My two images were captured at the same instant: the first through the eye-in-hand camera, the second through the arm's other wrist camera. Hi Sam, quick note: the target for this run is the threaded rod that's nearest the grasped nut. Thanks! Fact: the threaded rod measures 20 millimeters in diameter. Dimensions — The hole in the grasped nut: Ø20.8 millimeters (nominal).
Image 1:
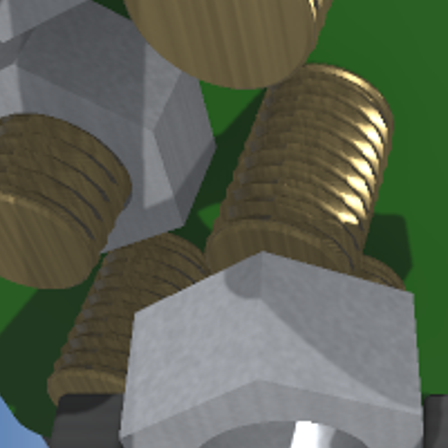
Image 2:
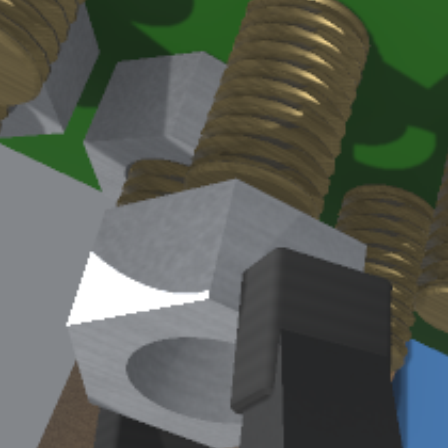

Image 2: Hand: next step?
Tilt the grasped nut's rear end 5 degrees to the left and 13 degrees away from the viewer, pivoting on its leading end. Shift the grasped nut 1.1 mm to the left and 3.9 mm away from the viewer. Then guide it straight on.
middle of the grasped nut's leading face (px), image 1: (286, 347)
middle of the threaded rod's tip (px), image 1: (277, 276)
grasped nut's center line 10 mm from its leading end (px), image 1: (285, 416)
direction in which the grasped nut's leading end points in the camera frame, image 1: [-0.09, -0.81, 0.58]
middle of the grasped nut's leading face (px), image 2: (238, 269)
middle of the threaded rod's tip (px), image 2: (250, 206)
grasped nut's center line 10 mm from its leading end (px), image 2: (224, 334)
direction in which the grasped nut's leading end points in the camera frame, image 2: [0.07, -0.80, 0.60]
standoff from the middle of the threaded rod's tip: 11.0 mm
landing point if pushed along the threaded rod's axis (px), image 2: (262, 197)
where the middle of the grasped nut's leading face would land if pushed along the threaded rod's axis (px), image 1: (307, 278)
